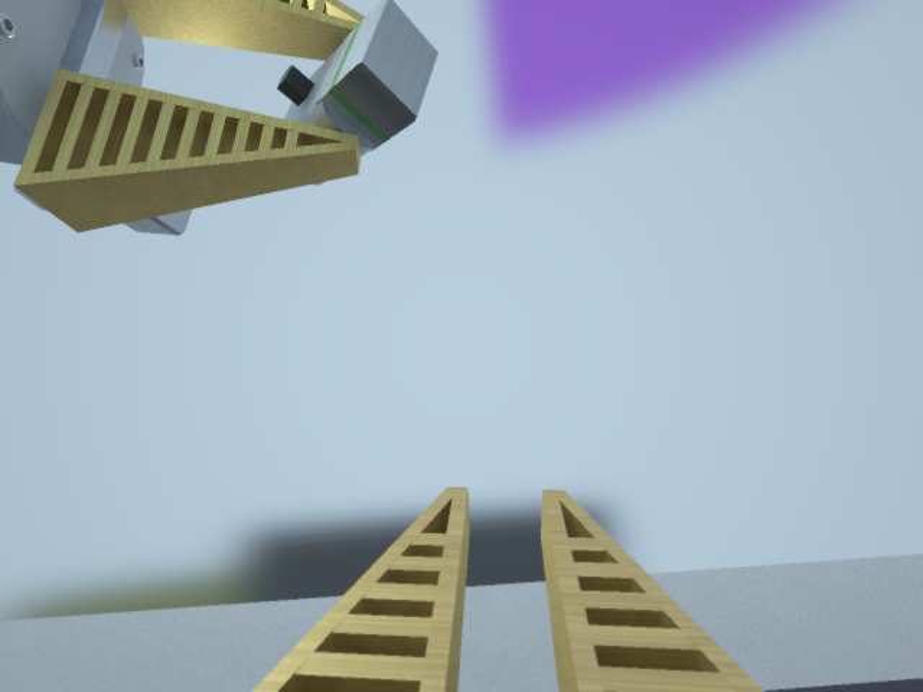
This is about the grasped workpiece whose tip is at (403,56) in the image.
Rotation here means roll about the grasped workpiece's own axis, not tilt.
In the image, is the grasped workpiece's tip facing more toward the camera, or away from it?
Toward

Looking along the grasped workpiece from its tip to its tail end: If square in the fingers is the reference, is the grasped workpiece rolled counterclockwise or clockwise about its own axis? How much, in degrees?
Clockwise, 10 deg
